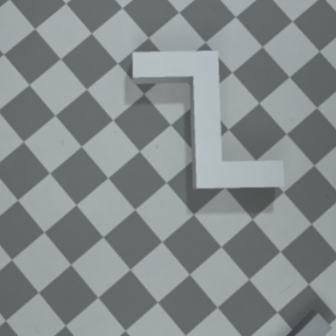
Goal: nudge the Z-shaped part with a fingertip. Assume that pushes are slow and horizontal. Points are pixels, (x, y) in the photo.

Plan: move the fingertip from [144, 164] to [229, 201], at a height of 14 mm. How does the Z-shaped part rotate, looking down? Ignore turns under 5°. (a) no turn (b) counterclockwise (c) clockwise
b
